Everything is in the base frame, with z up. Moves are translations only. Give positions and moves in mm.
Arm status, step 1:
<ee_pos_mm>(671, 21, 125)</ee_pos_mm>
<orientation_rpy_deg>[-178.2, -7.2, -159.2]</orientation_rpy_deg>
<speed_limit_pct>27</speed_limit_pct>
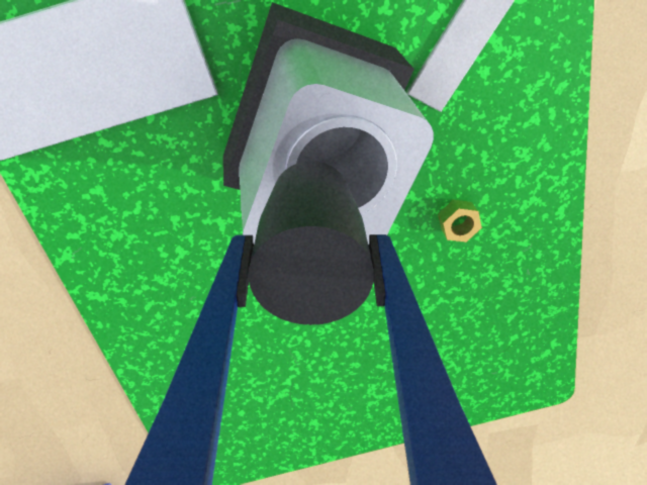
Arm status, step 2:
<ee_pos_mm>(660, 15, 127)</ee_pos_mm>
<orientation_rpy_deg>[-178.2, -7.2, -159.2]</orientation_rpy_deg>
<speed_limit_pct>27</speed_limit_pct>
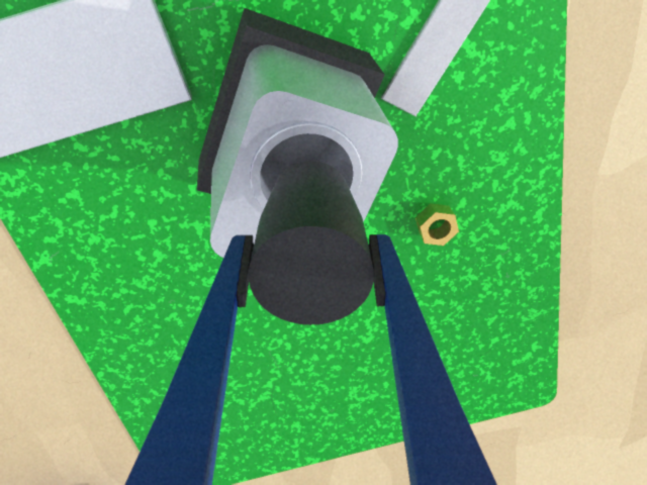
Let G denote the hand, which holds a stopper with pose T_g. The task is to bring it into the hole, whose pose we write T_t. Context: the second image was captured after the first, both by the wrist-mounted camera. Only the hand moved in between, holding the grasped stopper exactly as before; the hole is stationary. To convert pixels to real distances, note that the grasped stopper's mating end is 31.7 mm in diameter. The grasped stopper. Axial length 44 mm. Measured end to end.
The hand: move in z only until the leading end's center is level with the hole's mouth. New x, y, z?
(660, 15, 115)
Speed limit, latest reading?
27%
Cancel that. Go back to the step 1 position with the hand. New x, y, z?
(671, 21, 125)
